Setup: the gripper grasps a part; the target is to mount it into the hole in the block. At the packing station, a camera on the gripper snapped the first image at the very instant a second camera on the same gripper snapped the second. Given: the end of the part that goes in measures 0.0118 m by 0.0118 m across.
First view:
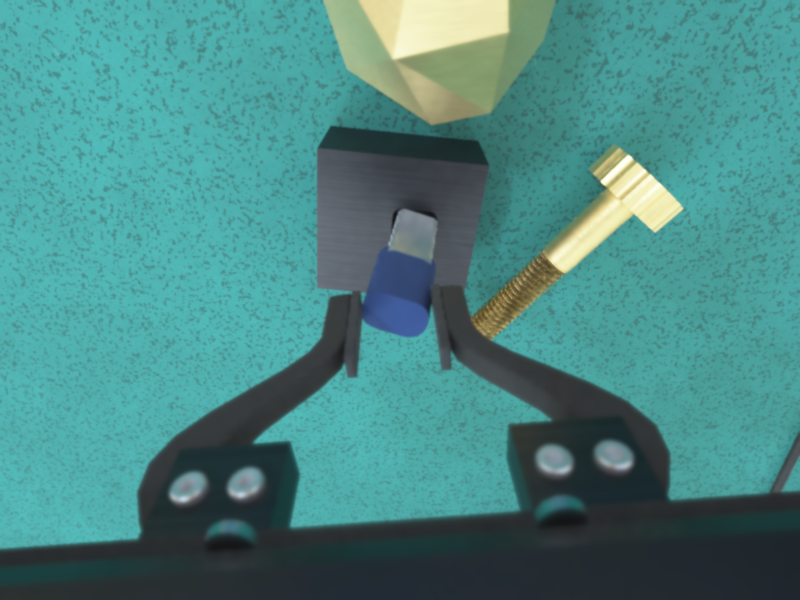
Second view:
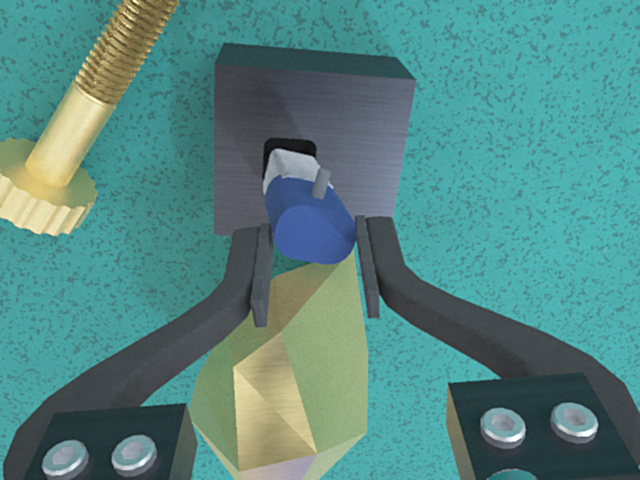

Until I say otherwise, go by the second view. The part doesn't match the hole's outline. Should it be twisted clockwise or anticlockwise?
anticlockwise

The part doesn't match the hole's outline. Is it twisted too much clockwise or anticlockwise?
clockwise

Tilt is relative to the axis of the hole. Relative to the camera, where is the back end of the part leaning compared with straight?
Toward the camera

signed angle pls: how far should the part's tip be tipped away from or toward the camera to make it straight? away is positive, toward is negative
-5.5°

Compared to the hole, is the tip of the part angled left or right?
Left.

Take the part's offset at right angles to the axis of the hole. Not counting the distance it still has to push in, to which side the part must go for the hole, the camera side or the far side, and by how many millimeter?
To the camera side, 1.8 mm.

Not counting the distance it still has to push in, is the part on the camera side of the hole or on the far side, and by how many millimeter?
On the far side, 1.8 mm.

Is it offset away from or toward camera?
Away

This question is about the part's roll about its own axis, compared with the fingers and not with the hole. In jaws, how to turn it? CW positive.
-20.5°
